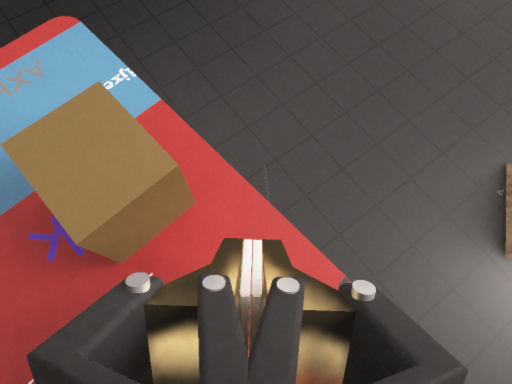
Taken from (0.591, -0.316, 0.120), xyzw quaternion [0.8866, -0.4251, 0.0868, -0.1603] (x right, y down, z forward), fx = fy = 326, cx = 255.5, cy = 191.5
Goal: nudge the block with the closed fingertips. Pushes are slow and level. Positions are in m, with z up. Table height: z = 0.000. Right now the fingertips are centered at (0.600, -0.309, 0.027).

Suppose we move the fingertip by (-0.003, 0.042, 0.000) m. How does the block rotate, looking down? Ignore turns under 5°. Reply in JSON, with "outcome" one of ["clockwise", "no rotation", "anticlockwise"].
{"outcome": "no rotation"}
